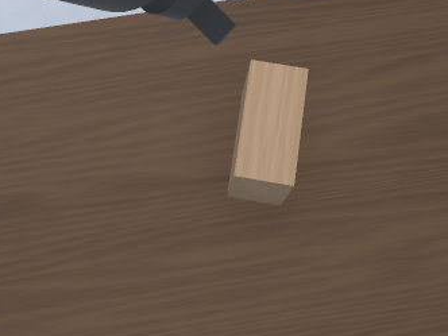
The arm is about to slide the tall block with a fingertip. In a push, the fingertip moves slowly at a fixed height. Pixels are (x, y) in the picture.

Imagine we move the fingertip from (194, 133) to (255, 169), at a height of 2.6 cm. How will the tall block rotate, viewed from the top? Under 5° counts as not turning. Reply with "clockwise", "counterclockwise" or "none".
counterclockwise
